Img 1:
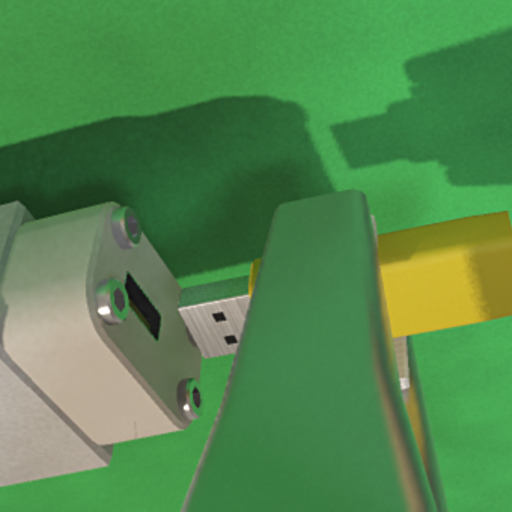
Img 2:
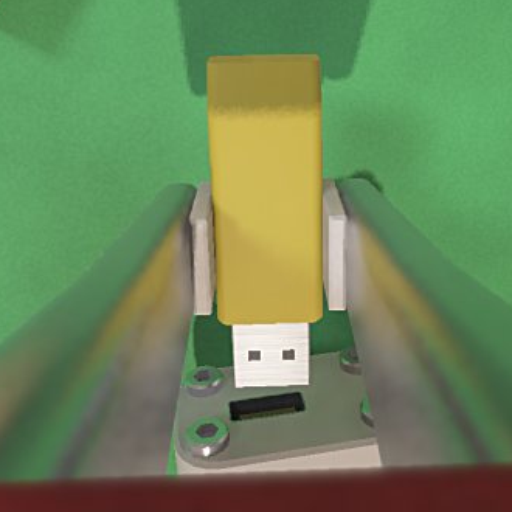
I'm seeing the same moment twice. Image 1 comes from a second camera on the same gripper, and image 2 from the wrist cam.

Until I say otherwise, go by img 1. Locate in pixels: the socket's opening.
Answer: (142, 307)
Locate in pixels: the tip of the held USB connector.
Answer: (192, 324)
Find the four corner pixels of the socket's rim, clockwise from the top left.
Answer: (127, 271), (161, 316), (157, 342), (122, 297)
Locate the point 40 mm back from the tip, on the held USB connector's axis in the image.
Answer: (442, 276)
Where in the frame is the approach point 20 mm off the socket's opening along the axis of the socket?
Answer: (258, 281)
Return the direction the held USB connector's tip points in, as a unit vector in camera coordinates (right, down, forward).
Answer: [-0.97, 0.21, 0.16]
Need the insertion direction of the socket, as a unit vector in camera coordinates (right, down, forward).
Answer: [-0.96, 0.24, 0.18]
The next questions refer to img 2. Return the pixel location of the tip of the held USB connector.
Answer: (271, 378)
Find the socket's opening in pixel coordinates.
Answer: (266, 406)
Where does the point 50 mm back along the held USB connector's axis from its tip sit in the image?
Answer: (263, 70)
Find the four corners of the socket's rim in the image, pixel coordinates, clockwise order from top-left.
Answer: (228, 402), (300, 391), (305, 410), (231, 421)
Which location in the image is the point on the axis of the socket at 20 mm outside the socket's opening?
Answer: (259, 301)
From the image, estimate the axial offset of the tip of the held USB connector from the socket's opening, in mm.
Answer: 9 mm
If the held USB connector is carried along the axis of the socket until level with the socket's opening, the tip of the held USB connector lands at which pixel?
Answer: (275, 425)
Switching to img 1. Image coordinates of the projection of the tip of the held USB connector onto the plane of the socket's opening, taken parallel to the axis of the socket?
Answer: (140, 335)
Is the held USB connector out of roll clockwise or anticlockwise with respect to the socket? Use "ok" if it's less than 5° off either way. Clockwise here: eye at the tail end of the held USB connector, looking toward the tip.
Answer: clockwise
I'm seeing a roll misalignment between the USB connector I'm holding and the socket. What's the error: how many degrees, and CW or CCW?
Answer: 7° CW
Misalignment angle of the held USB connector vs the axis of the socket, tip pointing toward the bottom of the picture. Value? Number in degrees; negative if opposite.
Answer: -1
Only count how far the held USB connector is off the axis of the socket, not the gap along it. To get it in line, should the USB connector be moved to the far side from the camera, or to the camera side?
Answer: To the far side from the camera, 3 mm.
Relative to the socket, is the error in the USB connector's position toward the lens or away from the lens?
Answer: Toward the lens
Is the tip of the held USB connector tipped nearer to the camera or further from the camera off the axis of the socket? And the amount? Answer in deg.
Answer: nearer, 1°
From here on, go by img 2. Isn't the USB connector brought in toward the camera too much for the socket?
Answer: Yes
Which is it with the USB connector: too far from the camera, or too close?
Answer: Too close to the camera, 5 mm.
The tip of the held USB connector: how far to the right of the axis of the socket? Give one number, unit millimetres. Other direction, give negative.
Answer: 1
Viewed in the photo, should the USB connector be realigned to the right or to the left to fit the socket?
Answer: Left
